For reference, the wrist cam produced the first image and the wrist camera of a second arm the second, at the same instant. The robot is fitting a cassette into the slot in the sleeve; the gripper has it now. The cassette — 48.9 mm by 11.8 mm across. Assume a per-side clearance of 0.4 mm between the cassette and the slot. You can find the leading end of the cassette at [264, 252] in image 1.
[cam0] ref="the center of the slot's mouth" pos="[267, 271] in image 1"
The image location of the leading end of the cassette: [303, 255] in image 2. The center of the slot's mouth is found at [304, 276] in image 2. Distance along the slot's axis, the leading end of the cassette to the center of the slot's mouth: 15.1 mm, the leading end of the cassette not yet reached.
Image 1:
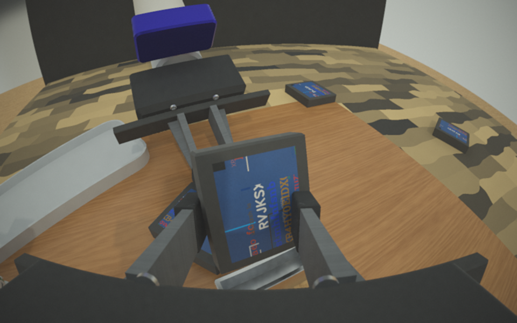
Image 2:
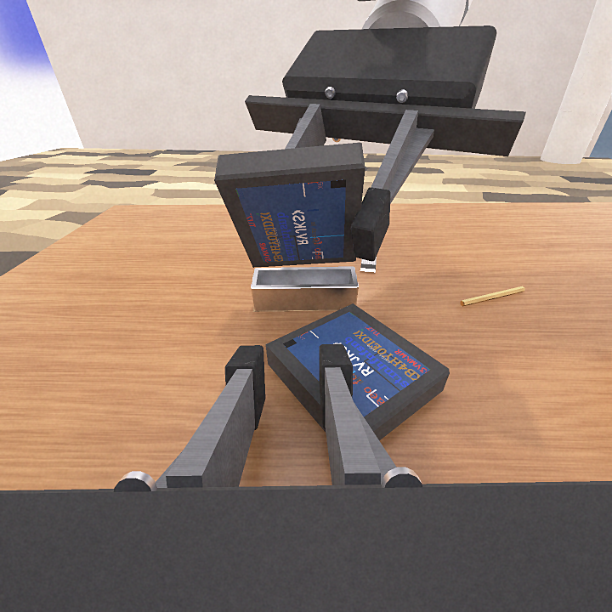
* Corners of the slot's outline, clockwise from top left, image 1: [219, 281], [299, 245], [312, 260], [229, 301]
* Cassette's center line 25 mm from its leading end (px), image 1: [258, 206]
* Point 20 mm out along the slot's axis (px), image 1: [267, 250]
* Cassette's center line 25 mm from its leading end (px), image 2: [298, 220]
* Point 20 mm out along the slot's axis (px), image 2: [304, 243]
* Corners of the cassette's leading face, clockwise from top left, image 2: [256, 250], [351, 244], [353, 260], [255, 266]
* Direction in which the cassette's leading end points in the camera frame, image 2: [0.09, 0.43, 0.90]
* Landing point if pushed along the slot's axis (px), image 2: [304, 279]
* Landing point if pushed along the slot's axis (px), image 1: [265, 268]
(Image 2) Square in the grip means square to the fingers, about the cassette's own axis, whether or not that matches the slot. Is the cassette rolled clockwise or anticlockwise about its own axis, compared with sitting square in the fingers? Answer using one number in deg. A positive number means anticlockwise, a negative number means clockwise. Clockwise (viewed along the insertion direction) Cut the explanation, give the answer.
+25
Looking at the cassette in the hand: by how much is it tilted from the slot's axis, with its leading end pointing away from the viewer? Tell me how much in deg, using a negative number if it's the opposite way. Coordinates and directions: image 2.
+21
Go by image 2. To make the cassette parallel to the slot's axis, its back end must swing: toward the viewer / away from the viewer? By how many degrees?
21° away
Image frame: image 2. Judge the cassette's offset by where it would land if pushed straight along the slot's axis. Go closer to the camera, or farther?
Farther.
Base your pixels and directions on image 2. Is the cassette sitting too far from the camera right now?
No
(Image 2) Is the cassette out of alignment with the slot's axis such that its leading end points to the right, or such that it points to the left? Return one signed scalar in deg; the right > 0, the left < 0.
+5
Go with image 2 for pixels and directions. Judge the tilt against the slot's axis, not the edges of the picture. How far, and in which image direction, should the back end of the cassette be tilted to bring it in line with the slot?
5° to the right
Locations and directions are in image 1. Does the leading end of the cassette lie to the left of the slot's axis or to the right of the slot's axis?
Left
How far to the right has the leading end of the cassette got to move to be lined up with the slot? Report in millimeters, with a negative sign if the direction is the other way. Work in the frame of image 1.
+1.0
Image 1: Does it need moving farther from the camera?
No.
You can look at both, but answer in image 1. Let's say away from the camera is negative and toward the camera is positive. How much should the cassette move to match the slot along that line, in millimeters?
+2.3 mm
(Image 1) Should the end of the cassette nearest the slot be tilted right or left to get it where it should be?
left
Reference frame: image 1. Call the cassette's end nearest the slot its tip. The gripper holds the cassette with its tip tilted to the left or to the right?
The tip is tilted to the right.
